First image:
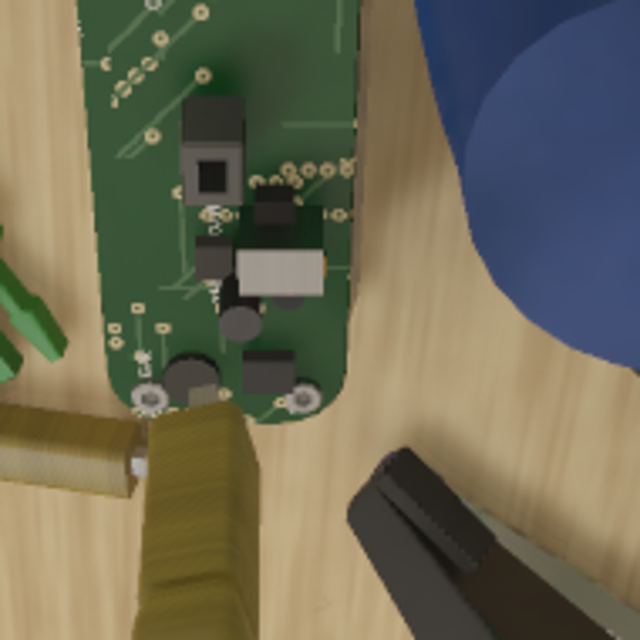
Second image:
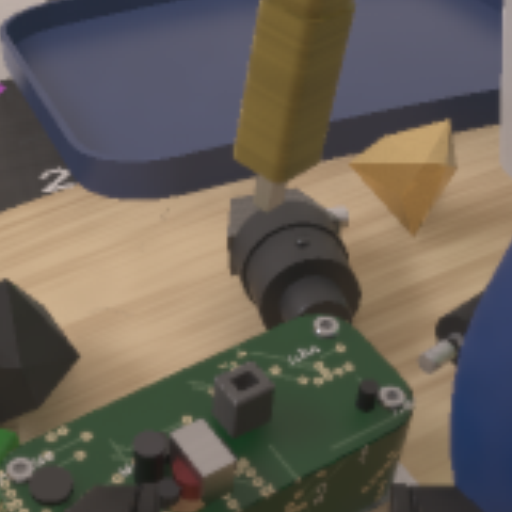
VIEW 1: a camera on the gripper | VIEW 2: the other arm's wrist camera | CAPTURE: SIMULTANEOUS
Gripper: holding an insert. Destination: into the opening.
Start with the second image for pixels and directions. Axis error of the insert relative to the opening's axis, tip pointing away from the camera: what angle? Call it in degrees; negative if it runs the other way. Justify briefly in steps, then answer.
If it were straight, the insert would be seen about 49° from end-on
It's seen about 53° from end-on
Its rear end leans 53 - 49 = 4° farther from the camera, so its tip points closer to the camera
Answer: -4
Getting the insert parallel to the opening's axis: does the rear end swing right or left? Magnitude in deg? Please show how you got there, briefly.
Tip at (267, 204)
30 mm back along its center line: (305, 17)
If it were straight, that would be at (288, 22)
The difference has a component of 16.5 px right
At about 8.24 px/mm, that's 16.5 / 8.24 = 2.0 mm
Its rear end leans asin(2.0 / 30) = 4° that way, so its tip points left
Answer: left, 4 degrees
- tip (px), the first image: (207, 399)
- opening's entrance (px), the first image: (212, 176)
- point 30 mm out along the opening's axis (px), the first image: (207, 352)
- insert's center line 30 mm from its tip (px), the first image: (199, 600)
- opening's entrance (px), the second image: (244, 381)
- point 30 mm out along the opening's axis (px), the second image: (258, 246)
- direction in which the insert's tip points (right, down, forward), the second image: [-0.16, 0.57, 0.80]
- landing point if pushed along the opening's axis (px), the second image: (248, 380)
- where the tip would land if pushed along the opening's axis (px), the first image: (214, 171)
